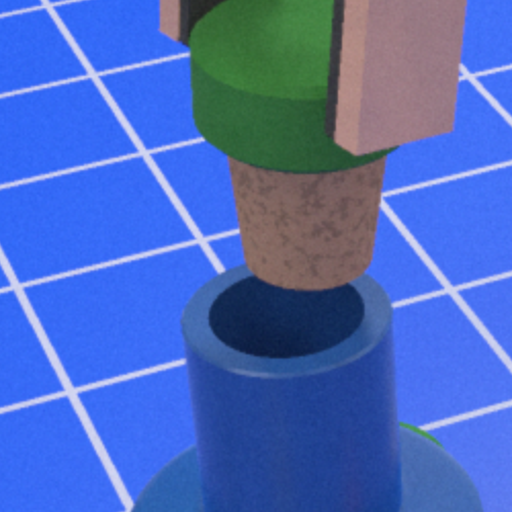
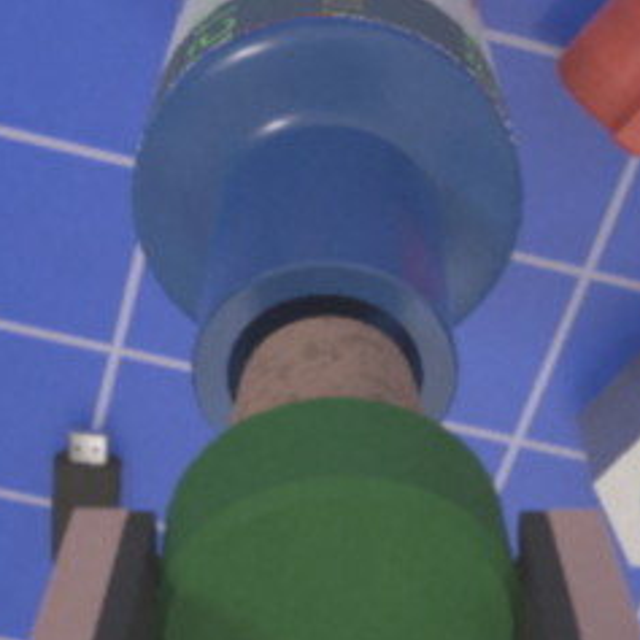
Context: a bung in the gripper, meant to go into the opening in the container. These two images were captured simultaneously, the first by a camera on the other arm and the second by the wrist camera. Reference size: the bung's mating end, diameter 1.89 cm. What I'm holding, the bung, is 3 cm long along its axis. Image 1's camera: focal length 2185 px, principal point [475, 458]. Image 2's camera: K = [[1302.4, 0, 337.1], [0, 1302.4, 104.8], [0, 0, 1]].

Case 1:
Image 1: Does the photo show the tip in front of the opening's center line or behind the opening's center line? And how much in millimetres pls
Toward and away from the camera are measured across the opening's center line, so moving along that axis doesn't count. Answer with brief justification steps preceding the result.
Image 1: tip at [308, 253], opening at [286, 312]
Image 2: tip at [326, 391], opening at [324, 377]
Let g be the gap along the axis, d the offset away from image 1's camera, and s the offset to the right in image 1
s ≈ 3.2 mm
In image 1 it looks 6.9 mm out along the axis: 0.82 g + 0.57 d = 6.9
In image 2 it looks 0.2 mm across the axis (right is positive): -0.84 d + 0.54 s = 0.2
Solving: g = 7.2 mm, d = 1.8 mm
Final answer: Behind, 1.8 mm
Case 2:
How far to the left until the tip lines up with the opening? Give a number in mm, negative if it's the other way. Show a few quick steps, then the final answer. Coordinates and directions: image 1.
Tip at [308, 253], opening at [286, 312]
Gap along the axis ≈ 7.1 mm
Pushed straight in, it lands at [312, 302]
Its miss has a component of 26.2 px to the right
Scale that way ≈ 8.12 px/mm
Offset = 26.2 / 8.12 = 3.2 mm
Final answer: 3.2
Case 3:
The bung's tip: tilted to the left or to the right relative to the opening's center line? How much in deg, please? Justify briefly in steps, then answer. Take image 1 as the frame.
Tip at [308, 253]
20 mm back along its center line: [306, 109]
If it were straight, that would be at [296, 108]
The difference has a component of 9.6 px to the right
At about 8.64 px/mm, that's 9.6 / 8.64 = 1.1 mm
Its tail end leans asin(1.1 / 20) = 3° that way, so its tip points to the left
Final answer: Left, 3°
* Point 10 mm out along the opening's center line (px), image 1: [280, 243]
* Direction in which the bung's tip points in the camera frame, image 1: [-0.04, 0.78, 0.62]
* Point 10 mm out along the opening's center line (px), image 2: [323, 444]
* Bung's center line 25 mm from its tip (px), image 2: [337, 589]
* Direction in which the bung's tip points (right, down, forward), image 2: [-0.04, -0.38, 0.92]
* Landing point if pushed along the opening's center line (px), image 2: [327, 345]
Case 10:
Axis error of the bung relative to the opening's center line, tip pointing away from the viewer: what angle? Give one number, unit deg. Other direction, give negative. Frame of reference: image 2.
2
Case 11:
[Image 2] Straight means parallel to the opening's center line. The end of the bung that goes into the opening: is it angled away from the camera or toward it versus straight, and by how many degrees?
Away from the camera, 2°
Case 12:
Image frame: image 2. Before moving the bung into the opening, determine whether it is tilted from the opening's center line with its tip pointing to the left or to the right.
Left
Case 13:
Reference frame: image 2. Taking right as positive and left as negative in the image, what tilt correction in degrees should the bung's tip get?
2°
